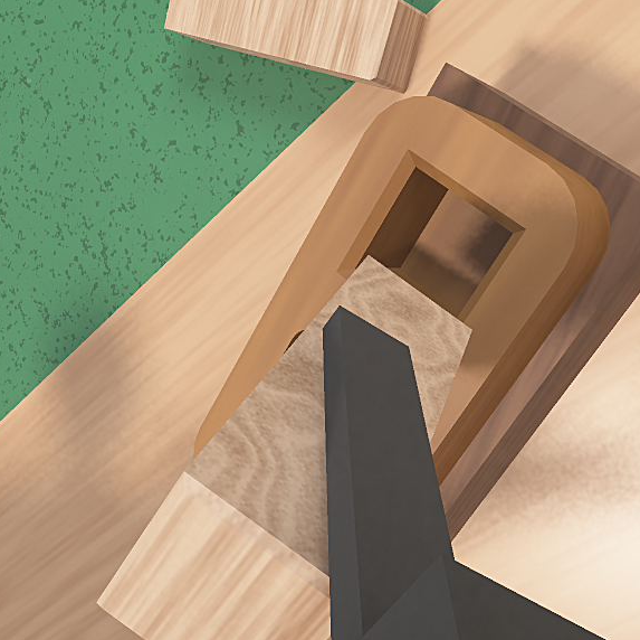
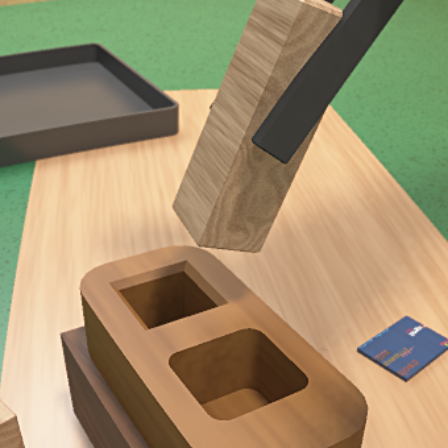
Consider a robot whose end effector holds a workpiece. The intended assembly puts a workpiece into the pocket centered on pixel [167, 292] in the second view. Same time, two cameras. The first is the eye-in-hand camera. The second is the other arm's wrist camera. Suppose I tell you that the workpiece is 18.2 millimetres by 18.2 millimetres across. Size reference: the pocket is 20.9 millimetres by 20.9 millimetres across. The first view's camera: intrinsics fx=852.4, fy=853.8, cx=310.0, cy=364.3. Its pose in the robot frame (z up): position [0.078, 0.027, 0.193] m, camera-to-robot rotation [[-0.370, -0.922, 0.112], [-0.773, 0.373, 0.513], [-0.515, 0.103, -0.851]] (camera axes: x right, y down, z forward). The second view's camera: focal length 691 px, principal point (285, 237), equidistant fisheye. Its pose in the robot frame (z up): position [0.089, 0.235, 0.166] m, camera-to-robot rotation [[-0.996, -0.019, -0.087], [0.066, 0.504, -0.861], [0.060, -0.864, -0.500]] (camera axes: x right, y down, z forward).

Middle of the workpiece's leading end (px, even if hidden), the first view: (386, 336)
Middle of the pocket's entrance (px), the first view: (425, 251)
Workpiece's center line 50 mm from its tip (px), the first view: (274, 521)
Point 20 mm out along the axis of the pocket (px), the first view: (371, 250)
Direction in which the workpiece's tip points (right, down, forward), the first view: [0.30, -0.39, 0.87]
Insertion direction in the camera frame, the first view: [0.51, -0.10, 0.85]
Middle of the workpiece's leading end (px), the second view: (213, 232)
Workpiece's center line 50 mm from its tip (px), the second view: (292, 52)
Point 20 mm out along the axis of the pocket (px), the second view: (165, 229)
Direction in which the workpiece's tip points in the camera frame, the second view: [-0.40, 0.84, 0.38]
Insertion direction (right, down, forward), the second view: [-0.06, 0.86, 0.50]
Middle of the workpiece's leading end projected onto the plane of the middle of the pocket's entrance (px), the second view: (213, 299)
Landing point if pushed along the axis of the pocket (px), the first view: (440, 327)
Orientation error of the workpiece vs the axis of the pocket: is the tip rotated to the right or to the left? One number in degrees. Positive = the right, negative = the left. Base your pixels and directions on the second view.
-21
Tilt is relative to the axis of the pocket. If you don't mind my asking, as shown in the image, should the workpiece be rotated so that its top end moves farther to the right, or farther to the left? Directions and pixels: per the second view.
Its top end should move 21° farther to the left.
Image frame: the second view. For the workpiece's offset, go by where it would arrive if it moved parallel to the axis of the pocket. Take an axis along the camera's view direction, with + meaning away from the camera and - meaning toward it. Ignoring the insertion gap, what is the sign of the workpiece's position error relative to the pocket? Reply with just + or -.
-
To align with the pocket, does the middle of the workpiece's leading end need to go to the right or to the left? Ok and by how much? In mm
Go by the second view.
Left, 12.6 mm
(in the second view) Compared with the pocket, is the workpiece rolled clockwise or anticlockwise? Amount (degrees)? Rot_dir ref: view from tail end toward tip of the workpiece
Clockwise, 5°
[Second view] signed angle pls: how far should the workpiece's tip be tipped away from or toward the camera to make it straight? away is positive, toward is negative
+3°
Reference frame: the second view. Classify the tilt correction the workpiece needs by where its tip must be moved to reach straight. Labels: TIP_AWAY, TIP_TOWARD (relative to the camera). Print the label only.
TIP_AWAY
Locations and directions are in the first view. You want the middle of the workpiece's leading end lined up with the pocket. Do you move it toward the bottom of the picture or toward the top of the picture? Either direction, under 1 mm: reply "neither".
Up
